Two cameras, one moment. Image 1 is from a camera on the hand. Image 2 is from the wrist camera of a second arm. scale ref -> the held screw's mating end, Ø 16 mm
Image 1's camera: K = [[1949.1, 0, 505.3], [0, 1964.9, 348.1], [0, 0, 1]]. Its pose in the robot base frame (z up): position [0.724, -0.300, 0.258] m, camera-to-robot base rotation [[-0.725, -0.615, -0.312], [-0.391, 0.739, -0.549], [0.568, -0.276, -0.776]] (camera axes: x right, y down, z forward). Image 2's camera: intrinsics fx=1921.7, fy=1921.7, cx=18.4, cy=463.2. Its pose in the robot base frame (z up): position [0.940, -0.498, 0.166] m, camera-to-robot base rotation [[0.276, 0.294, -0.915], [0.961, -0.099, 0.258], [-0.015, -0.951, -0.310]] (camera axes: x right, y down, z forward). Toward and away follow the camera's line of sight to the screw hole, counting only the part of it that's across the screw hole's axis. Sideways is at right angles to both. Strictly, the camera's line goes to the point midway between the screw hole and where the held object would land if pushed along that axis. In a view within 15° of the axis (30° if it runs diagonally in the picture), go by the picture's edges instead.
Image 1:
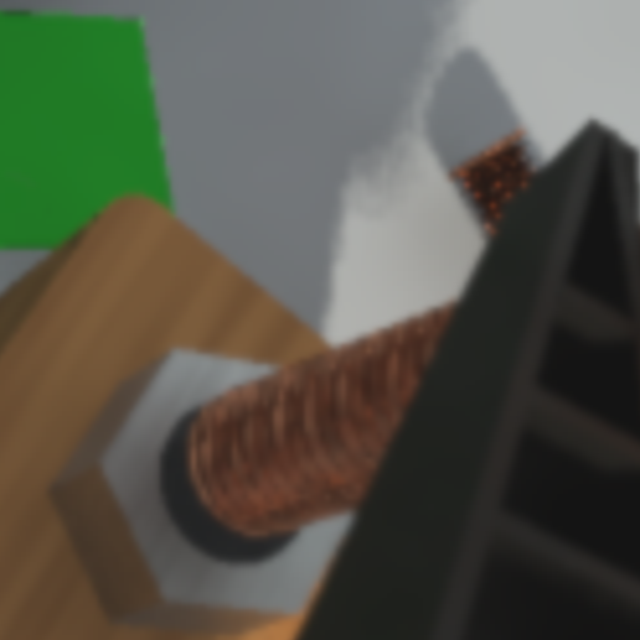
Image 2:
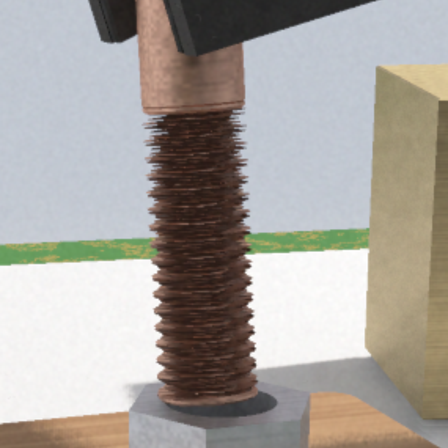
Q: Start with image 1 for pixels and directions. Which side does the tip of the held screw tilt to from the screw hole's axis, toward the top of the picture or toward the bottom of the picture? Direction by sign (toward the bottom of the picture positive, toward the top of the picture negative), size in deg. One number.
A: -4

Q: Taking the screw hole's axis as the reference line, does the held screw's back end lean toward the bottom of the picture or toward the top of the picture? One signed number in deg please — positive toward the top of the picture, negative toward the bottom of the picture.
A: -4

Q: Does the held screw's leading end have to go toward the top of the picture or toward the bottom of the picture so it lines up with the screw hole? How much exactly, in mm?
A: Down, 1.1 mm

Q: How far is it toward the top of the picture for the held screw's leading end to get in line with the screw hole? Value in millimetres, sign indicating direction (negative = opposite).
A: -1.1

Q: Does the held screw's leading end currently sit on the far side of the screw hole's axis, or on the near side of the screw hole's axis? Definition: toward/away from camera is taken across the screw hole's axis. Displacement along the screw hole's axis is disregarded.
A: Far side

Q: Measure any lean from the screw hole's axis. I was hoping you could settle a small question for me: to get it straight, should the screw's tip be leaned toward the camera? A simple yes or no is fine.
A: No

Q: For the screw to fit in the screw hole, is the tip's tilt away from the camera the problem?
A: No
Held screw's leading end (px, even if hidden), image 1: (249, 462)
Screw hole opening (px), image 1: (236, 481)
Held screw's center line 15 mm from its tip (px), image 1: (334, 433)
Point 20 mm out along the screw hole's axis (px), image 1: (332, 434)
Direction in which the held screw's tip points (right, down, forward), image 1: [-0.65, 0.23, 0.72]
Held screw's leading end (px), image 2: (208, 397)
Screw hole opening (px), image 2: (220, 401)
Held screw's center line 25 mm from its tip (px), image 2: (200, 235)
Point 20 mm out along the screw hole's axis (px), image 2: (223, 275)
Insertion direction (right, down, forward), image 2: [0.01, 0.95, 0.31]
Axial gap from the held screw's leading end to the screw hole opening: 0.9 mm
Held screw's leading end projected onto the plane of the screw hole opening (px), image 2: (208, 402)
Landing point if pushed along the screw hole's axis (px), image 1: (245, 464)

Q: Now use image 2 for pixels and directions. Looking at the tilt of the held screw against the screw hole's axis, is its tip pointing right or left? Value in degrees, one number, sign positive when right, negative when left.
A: 4

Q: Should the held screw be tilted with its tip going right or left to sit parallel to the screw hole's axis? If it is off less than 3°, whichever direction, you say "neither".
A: Left
